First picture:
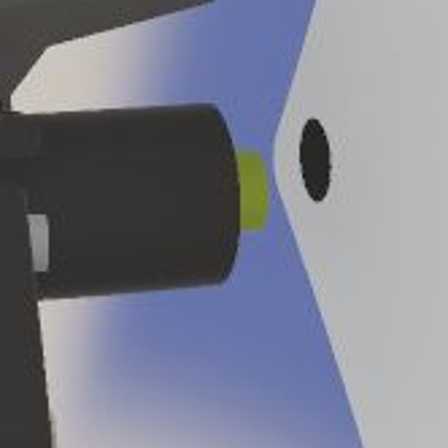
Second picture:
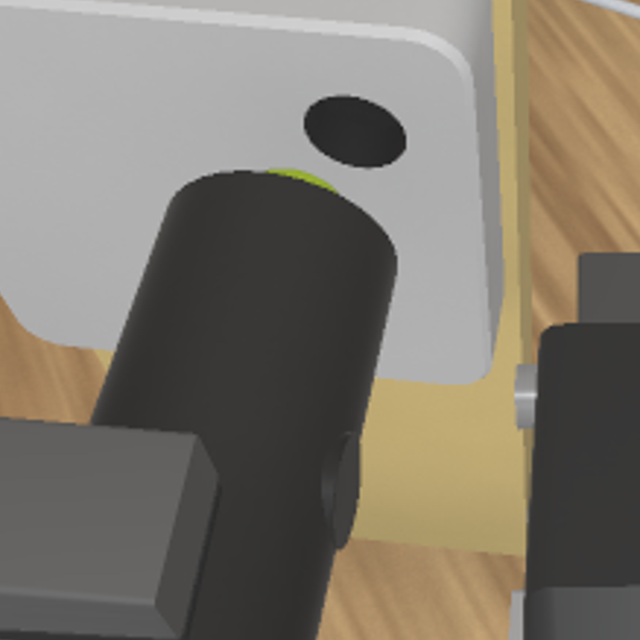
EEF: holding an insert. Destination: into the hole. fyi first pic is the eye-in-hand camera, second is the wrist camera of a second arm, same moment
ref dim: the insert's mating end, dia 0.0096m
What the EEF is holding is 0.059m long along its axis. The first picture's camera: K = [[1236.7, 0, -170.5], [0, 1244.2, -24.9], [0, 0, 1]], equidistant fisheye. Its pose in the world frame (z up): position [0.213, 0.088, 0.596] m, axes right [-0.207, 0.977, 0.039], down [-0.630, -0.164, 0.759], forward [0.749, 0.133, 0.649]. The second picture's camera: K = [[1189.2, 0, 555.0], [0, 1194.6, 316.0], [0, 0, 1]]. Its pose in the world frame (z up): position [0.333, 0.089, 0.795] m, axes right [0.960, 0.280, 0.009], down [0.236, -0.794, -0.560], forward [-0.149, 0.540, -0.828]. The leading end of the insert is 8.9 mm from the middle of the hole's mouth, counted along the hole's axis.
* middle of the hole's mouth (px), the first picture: (315, 160)
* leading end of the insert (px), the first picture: (256, 190)
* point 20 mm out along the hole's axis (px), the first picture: (160, 174)
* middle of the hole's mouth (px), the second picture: (355, 133)
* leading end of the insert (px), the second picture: (296, 200)
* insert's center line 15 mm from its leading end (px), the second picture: (258, 332)
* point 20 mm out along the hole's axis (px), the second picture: (309, 298)
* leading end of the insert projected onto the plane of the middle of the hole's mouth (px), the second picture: (317, 130)
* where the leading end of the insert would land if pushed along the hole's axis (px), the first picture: (324, 183)
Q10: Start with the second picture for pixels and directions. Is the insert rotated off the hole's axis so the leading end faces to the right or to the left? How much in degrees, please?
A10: 0 degrees
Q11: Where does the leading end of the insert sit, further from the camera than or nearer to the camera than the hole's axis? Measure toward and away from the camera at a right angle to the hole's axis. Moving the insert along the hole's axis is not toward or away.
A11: further
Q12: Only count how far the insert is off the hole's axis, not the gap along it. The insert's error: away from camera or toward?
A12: Away from the camera.
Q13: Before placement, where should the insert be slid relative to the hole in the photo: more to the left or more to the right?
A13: It should be slid more to the right.
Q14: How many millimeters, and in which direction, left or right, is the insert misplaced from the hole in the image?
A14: 3.6 mm, left
